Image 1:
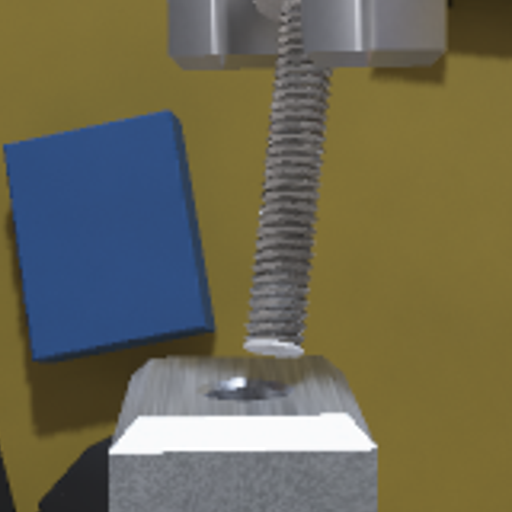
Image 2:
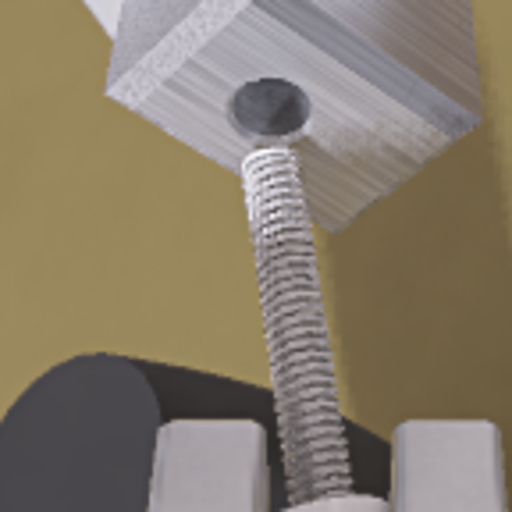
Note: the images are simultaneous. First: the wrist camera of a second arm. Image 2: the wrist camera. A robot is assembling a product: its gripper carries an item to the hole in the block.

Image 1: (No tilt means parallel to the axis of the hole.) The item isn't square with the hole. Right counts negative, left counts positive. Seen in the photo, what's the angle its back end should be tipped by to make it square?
6°

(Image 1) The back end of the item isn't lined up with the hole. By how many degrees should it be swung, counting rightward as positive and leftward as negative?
-6°

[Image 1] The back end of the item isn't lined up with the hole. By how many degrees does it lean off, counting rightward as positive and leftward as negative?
+6°

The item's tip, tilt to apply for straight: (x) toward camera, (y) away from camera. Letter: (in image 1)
y

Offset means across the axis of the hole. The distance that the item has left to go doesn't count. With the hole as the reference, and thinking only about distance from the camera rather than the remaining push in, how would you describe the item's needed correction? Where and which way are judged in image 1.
Closer to the camera

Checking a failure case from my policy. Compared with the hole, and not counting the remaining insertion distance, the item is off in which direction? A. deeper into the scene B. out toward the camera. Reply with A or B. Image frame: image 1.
A

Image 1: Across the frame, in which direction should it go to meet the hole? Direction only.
left

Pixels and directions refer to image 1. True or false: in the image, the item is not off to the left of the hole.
True
